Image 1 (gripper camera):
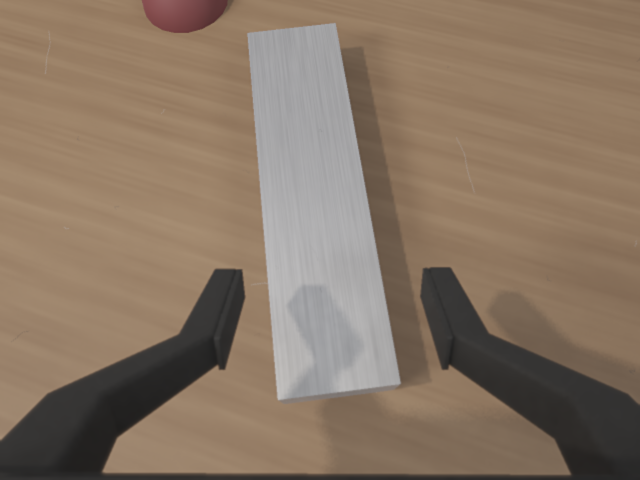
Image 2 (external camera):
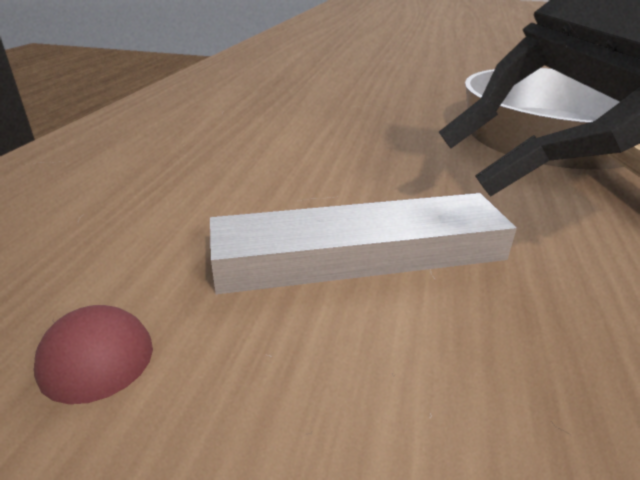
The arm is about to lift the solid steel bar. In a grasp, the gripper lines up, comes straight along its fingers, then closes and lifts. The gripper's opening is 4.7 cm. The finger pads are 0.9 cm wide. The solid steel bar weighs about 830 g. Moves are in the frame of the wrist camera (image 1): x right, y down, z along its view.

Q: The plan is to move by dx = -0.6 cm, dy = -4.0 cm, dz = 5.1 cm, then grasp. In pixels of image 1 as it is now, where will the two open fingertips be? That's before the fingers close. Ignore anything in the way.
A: (250, 162) and (377, 161)

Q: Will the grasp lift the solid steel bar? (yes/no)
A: yes

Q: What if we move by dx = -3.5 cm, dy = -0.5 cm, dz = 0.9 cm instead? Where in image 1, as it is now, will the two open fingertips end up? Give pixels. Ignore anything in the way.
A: (127, 262) and (292, 261)

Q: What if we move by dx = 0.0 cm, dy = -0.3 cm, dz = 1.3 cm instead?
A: (251, 269) and (411, 268)
